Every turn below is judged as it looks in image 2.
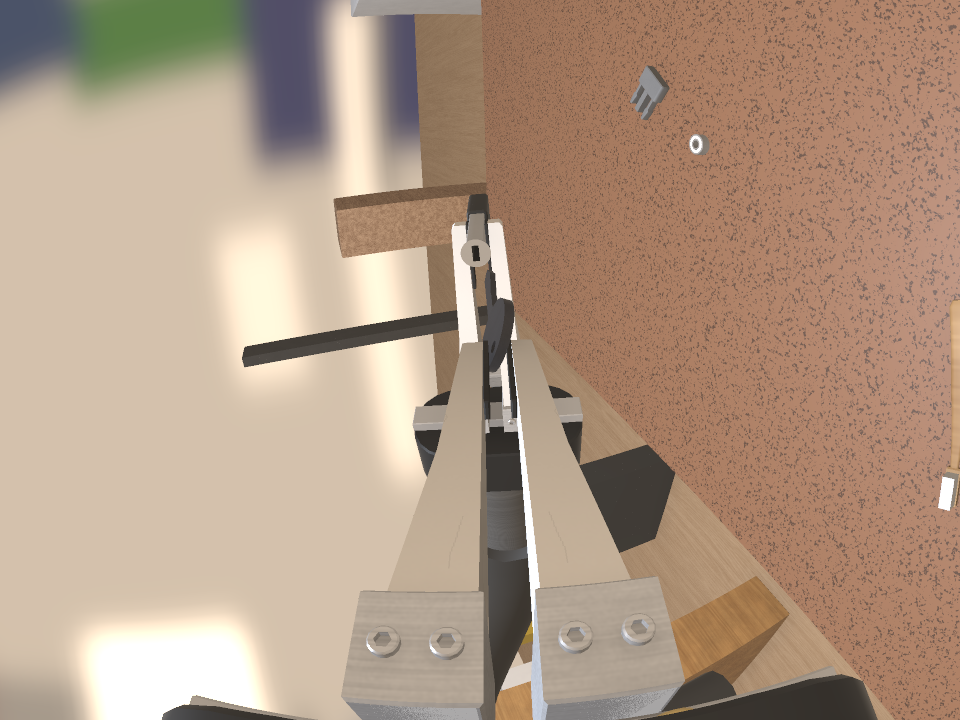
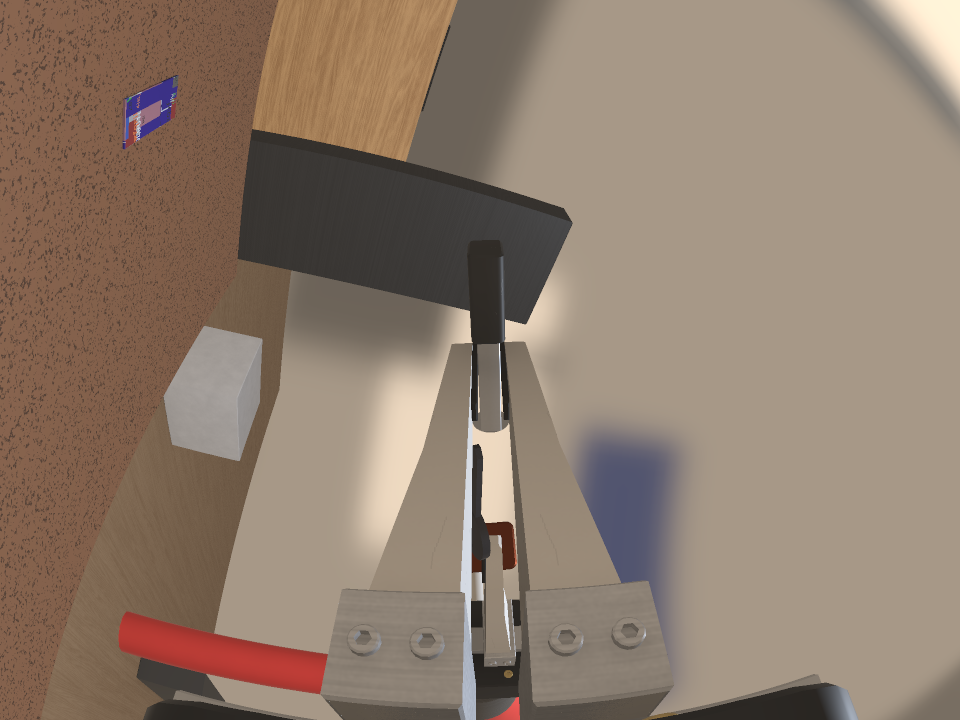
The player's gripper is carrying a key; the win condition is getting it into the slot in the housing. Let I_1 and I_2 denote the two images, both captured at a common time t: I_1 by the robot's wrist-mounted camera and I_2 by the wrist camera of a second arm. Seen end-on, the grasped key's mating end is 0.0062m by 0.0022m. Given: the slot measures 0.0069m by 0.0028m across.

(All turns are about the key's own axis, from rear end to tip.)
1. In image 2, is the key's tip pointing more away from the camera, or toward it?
toward
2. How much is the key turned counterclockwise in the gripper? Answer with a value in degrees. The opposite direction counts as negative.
22
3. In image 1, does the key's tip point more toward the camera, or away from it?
away
